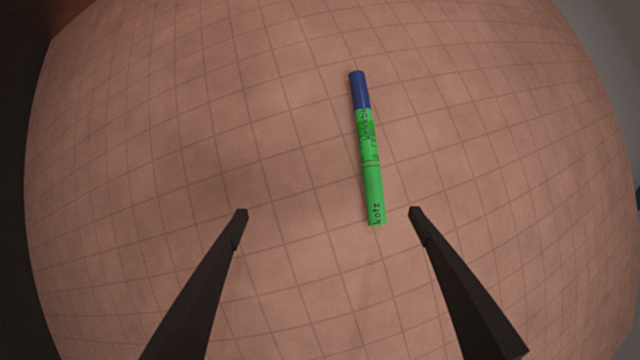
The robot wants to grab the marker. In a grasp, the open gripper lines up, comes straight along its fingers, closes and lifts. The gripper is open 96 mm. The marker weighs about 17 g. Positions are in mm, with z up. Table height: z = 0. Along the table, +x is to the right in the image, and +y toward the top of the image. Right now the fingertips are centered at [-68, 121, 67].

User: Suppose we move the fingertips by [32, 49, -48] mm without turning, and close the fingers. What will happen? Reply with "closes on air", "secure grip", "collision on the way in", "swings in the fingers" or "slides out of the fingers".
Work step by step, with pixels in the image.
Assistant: Open fingertips: [307, 153] and [421, 153]
Their height above the table: 19 mm
Way in: clear.
Between the pads: nothing. They close 2 mm short of it.
Answer: closes on air

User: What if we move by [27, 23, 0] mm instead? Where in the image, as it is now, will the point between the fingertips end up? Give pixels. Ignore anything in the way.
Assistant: [374, 174]

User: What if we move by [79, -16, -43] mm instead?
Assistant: [425, 232]

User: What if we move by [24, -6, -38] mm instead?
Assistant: [359, 222]

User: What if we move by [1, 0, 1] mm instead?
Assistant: [331, 213]
